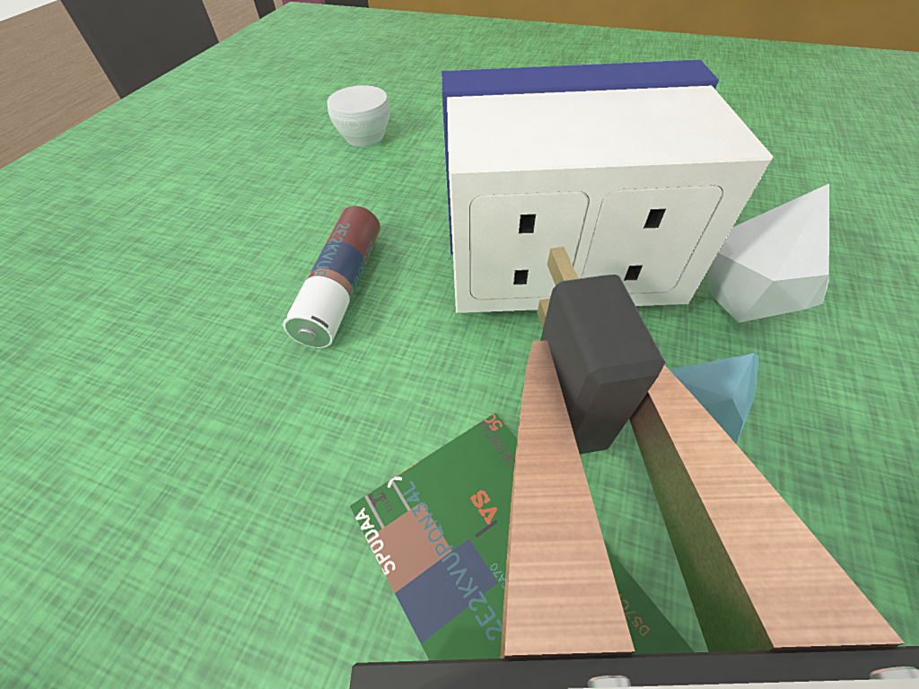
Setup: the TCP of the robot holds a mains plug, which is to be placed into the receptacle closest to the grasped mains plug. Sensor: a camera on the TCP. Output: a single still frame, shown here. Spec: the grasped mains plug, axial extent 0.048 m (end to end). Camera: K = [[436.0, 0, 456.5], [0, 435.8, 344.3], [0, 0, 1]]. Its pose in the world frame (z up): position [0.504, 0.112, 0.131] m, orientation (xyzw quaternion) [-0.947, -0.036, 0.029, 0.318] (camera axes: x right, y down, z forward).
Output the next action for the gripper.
Tilt the mains plug's rear end 7 degrees left and 4 degrees towards the camera, pivoting on its leading end. Move the mains plug 5.9 mm left and 4.1 mm towards the camera. Then slide it straight in.
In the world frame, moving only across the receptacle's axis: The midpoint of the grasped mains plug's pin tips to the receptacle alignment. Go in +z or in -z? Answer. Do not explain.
+z
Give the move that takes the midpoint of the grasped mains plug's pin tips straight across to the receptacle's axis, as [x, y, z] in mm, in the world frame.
[-6.7, -0.7, 2.5]
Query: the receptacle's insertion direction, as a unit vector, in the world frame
[-0.11, 0.99, 0.00]
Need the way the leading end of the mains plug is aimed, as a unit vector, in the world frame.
[-0.25, 0.97, 0.04]
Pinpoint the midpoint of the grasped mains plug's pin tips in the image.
(548, 281)
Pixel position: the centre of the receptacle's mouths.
(523, 252)
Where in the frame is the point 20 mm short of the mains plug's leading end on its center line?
(569, 332)
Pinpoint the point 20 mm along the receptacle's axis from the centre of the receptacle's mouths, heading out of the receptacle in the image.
(531, 298)
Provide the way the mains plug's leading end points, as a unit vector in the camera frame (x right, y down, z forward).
[-0.17, -0.80, 0.57]
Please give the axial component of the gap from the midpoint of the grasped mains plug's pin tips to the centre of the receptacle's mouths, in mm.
10.8
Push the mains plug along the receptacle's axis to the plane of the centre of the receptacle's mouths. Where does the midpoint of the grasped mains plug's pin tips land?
(543, 257)
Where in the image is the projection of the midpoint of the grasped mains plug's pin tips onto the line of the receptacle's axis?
(527, 276)
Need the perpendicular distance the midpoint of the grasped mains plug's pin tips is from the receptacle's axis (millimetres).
7.2
